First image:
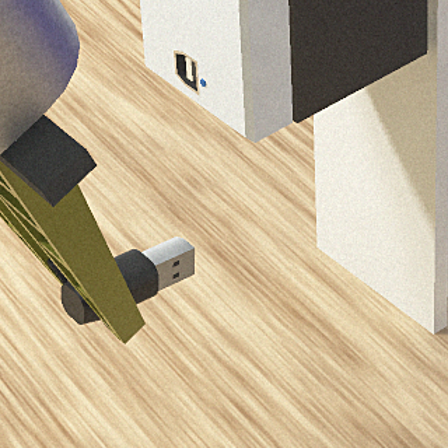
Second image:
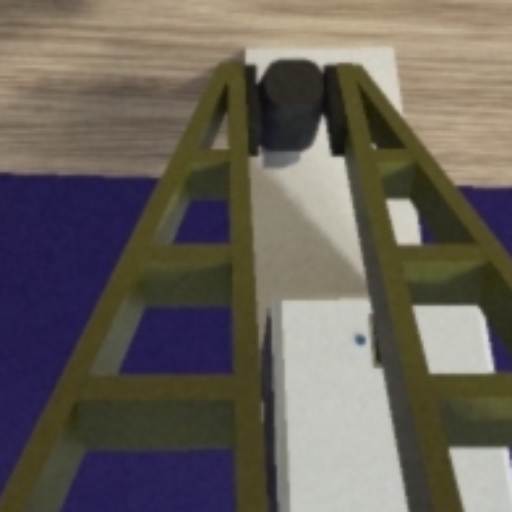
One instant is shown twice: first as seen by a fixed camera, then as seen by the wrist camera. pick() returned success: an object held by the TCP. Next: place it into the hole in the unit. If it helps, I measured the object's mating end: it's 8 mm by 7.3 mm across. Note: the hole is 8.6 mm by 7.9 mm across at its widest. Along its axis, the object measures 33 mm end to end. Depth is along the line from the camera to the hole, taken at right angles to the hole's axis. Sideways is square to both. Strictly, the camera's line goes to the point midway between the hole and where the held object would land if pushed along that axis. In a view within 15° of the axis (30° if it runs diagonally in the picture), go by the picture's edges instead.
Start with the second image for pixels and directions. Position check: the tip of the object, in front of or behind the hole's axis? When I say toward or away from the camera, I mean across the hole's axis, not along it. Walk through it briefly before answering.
The second image: tip at (279, 148), hole at (394, 340)
The first image: tip at (186, 253), hole at (186, 70)
Let g be the gap along the axis, d the offset away from the second image's camera, and s the offset to the right in the second image
s ≈ -32.9 mm
In the second image it looks 14.1 mm out along the axis: 0.28 g + 0.91 d + 0.32 s = 14.1
In the first image it looks 19.6 mm out along the axis: 0.88 g + 0.43 d + 0.21 s = 19.6
Solving: g = 19.9 mm, d = 20.9 mm
Answer: Behind
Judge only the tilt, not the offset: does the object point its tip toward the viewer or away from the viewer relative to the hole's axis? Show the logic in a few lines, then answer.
Tip at (279, 148)
30 mm back along its center line: (292, 88)
If it were straight, that would be at (289, 73)
The difference has a component of 12.0 px toward the viewer
At about 5.21 px/mm, that's 12.0 / 5.21 = 2.3 mm
Its rear end leans asin(2.3 / 30) = 4° that way, so its tip points away from the viewer
Answer: Away
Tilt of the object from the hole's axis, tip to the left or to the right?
Left
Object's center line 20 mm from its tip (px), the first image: (117, 284)
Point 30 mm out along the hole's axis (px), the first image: (86, 120)
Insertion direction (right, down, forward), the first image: [0.79, -0.36, 0.50]
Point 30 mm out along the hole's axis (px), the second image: (424, 299)
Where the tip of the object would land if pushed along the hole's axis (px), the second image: (275, 187)
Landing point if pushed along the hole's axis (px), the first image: (250, 217)
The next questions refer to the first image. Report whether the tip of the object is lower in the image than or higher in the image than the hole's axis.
Lower
